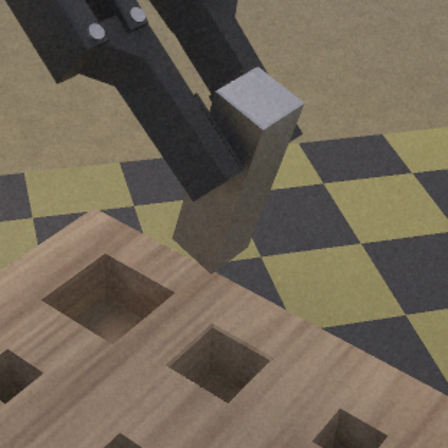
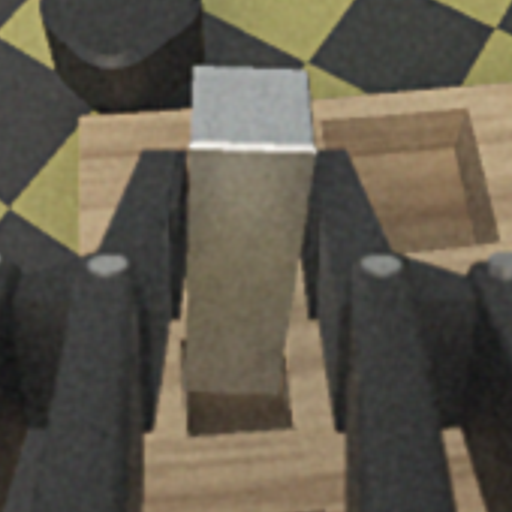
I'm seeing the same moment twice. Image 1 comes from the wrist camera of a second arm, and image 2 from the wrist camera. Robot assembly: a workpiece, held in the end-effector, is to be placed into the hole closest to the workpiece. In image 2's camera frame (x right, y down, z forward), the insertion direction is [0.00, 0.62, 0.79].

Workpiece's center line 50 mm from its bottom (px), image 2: (246, 182)
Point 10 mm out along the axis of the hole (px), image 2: (235, 370)
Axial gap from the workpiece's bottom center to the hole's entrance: 47 mm
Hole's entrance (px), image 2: (236, 382)
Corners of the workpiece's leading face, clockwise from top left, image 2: (189, 320), (272, 322), (275, 392), (187, 390)
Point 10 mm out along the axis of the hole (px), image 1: (221, 341)

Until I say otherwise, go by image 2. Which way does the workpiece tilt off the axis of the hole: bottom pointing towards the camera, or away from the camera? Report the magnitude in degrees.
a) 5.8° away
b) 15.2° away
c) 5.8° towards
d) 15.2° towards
d

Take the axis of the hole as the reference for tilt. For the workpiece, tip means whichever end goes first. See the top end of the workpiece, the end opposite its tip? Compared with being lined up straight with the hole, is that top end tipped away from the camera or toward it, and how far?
Away from the camera, 15.2 degrees.
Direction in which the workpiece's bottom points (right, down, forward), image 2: [-0.06, 0.80, 0.60]
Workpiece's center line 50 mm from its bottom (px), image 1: (246, 137)

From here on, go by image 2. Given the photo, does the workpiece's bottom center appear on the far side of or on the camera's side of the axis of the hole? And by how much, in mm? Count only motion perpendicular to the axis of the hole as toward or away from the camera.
Camera's side, 9 mm

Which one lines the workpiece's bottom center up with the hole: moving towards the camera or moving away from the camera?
Away

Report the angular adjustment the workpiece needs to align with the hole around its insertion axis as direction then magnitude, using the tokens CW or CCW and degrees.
CCW 5.2

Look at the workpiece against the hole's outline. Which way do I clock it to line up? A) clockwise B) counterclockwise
B
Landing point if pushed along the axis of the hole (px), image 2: (233, 415)
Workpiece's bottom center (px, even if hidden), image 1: (209, 243)
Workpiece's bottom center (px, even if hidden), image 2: (231, 356)
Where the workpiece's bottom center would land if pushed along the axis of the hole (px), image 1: (202, 348)
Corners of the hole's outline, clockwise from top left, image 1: (168, 365), (212, 325), (270, 358), (228, 401)

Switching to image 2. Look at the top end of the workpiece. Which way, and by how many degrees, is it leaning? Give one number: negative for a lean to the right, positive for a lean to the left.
-3.8°

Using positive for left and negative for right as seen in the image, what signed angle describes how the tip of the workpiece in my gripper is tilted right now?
3.8°
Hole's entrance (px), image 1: (220, 362)

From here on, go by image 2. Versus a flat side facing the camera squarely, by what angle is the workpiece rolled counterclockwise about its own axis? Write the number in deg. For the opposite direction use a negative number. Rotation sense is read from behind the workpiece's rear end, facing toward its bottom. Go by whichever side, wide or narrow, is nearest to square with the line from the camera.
4.0
